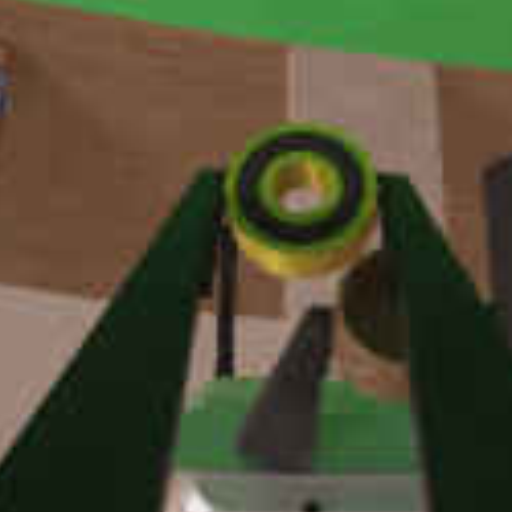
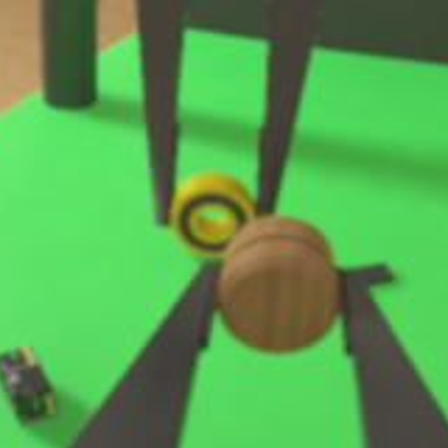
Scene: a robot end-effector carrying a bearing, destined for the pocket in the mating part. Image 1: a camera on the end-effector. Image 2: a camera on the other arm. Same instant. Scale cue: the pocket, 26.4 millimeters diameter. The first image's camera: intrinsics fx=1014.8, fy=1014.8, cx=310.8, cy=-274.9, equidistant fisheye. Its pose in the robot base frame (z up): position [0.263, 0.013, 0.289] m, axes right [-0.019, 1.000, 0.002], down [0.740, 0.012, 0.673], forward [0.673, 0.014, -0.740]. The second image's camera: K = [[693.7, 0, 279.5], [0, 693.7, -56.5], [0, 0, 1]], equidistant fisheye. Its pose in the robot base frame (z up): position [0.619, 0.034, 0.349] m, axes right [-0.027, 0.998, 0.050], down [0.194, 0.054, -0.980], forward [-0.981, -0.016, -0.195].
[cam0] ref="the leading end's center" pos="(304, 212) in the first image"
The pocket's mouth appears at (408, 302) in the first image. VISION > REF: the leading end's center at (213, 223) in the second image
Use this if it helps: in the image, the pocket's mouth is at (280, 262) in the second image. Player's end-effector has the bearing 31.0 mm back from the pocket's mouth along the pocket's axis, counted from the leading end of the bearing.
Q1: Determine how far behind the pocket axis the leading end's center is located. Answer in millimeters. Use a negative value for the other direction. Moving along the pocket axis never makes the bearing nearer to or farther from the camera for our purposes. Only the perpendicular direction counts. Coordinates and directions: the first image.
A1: 1.5
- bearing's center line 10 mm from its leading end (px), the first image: (300, 189)
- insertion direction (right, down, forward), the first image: [-0.02, 0.83, 0.55]
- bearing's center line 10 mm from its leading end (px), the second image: (214, 208)
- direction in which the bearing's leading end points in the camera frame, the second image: [0.05, 0.13, -0.99]
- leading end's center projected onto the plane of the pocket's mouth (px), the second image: (200, 271)
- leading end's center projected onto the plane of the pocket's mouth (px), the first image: (302, 283)
